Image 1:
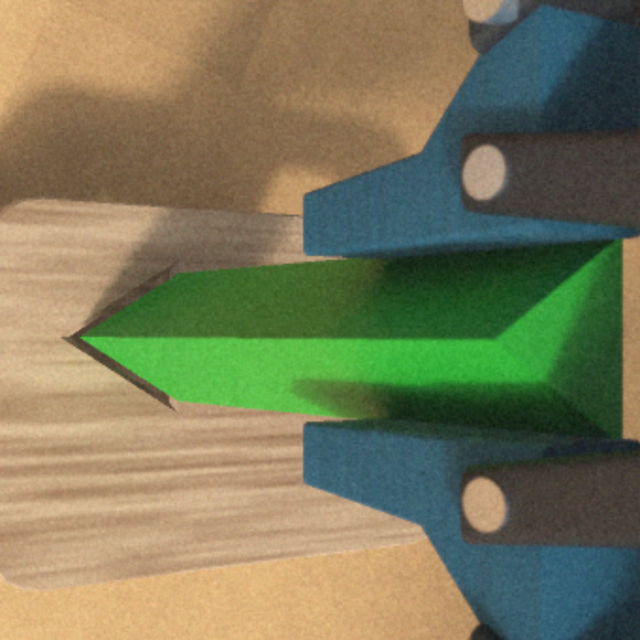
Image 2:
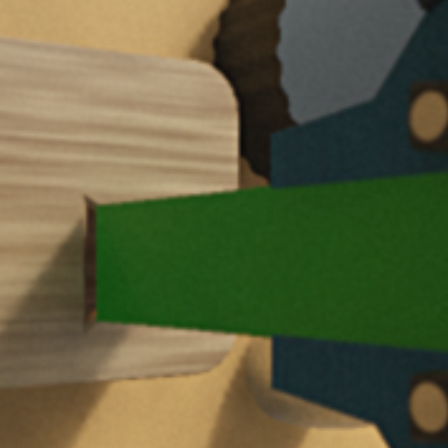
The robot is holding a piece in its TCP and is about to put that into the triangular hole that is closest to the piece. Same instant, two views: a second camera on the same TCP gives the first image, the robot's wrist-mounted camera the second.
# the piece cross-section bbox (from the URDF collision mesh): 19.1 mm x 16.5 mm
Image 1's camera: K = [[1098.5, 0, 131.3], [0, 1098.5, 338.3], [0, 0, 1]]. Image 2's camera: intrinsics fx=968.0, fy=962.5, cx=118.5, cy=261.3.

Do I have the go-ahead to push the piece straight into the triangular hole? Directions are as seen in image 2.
Yes. It's lined up and straight, so push it straight in.
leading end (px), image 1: (146, 337)
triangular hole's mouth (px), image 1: (140, 336)
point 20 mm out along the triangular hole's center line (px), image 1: (217, 336)
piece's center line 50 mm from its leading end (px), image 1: (384, 338)
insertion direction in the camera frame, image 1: [-0.50, 0.00, 0.86]
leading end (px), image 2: (124, 263)
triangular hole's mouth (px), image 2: (118, 263)
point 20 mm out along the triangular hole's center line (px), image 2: (186, 263)
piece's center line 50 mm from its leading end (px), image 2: (338, 261)
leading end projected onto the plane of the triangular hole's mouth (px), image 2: (119, 263)
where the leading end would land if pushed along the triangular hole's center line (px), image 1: (139, 337)
